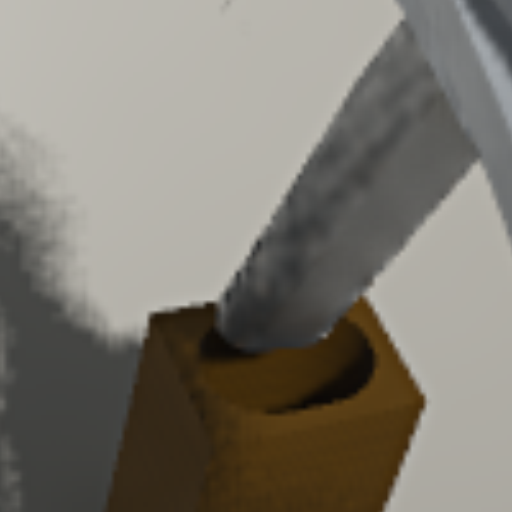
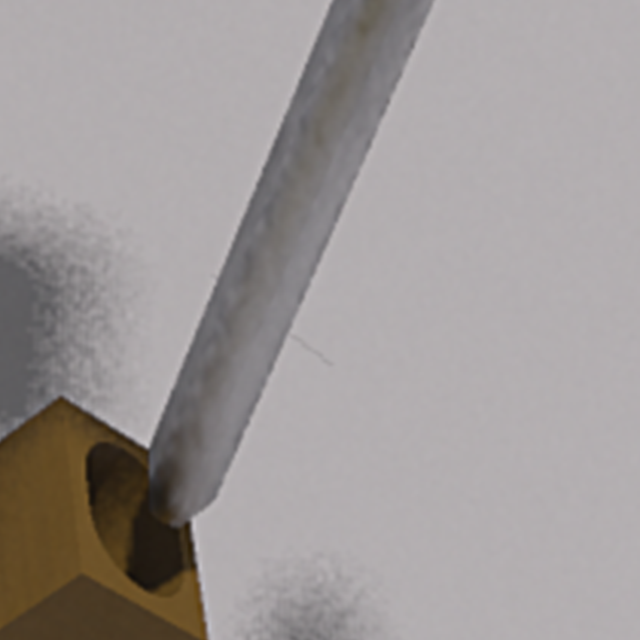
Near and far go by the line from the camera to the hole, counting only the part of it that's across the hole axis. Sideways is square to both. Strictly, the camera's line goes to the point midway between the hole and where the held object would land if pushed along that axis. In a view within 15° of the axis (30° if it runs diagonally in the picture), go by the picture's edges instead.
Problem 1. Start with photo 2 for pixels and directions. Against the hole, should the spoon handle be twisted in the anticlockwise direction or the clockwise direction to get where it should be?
anticlockwise
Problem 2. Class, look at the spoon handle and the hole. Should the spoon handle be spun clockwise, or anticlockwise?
anticlockwise
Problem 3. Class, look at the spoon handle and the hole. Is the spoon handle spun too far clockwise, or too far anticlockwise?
clockwise
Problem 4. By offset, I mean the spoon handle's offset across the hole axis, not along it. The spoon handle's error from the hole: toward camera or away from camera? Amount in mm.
Away from camera, 2.8 mm.
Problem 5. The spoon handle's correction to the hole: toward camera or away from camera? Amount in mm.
Toward camera, 2.8 mm.
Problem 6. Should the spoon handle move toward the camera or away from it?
toward
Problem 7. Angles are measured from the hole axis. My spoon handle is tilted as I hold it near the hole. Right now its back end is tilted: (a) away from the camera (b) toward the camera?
b
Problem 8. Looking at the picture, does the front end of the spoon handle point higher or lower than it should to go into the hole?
lower
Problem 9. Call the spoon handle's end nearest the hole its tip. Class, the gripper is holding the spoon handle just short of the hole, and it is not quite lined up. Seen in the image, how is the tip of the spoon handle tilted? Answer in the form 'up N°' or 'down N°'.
down 26°
